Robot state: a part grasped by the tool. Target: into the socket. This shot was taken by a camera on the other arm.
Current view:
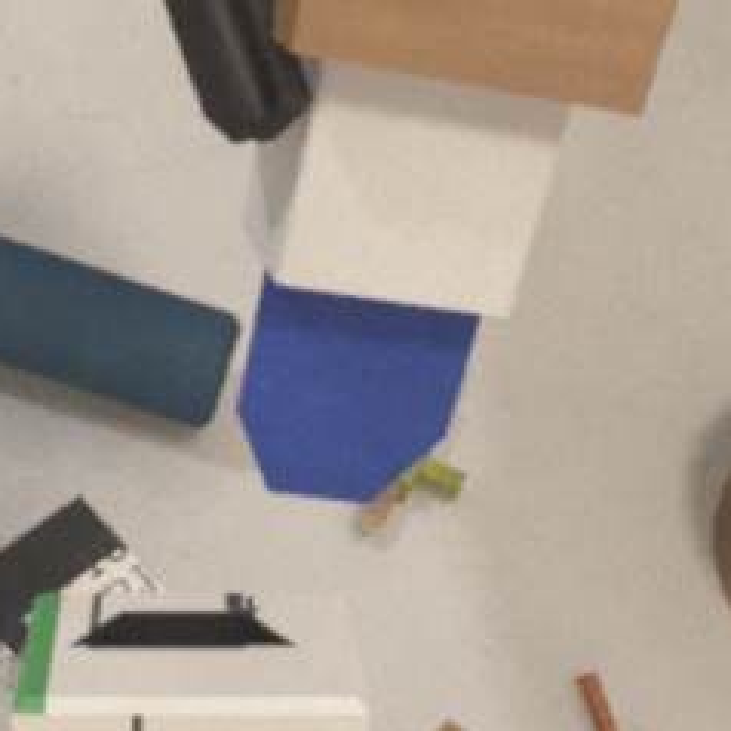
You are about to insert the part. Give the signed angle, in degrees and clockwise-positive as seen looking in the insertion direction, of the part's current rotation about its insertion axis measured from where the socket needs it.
-8°
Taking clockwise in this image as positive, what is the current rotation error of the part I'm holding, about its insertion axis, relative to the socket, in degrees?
-8°
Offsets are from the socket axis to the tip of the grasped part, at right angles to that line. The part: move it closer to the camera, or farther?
Farther
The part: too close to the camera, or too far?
Too close
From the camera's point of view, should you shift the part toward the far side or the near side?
The far side
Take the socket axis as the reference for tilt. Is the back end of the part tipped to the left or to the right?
right
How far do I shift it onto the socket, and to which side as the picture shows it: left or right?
9.9 mm to the left
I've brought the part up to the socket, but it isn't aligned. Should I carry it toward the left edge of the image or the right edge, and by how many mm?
The left edge, 9.9 mm
